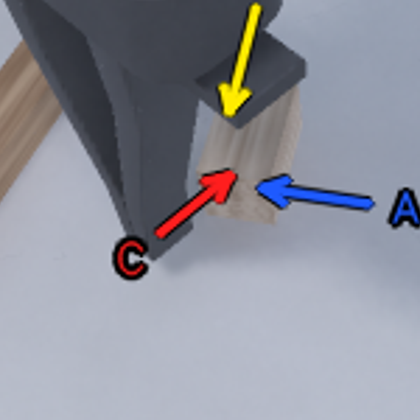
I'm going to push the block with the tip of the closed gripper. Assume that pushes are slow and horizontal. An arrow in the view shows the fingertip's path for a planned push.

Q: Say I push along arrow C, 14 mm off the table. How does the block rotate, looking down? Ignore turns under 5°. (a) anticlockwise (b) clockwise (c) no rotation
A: c
